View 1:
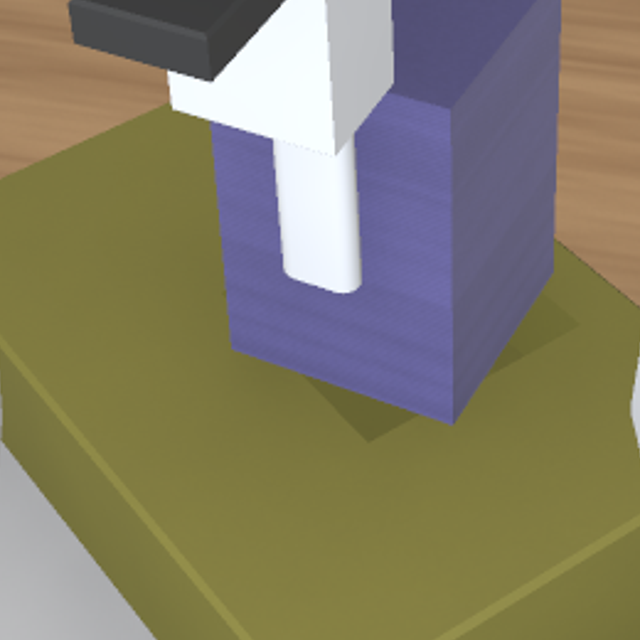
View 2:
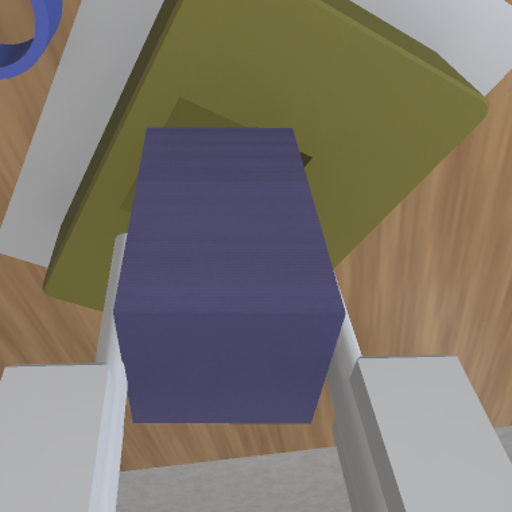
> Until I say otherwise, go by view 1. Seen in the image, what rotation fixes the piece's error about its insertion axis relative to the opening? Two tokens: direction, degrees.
clockwise 27
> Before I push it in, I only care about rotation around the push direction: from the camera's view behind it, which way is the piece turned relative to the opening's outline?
Counterclockwise
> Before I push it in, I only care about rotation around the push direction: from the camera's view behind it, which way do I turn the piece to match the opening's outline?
Clockwise
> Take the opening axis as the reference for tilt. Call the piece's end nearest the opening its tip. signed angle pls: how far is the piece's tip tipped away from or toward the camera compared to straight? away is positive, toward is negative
-2°
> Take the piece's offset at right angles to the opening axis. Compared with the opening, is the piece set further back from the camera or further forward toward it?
Further forward
